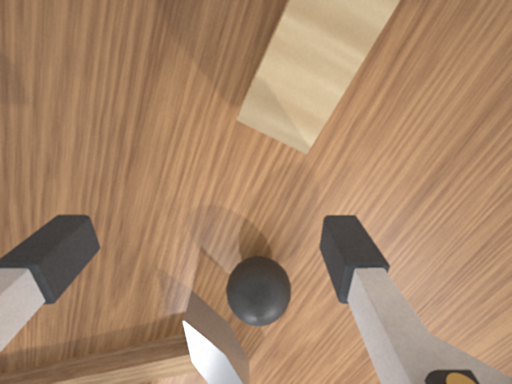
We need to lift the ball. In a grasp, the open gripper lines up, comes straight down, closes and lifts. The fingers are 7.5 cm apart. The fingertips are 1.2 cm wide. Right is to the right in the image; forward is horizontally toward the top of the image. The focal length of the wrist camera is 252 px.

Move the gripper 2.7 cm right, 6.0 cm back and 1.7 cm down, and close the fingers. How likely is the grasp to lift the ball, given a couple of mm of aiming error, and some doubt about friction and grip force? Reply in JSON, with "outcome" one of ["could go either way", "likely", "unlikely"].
{"outcome": "could go either way"}
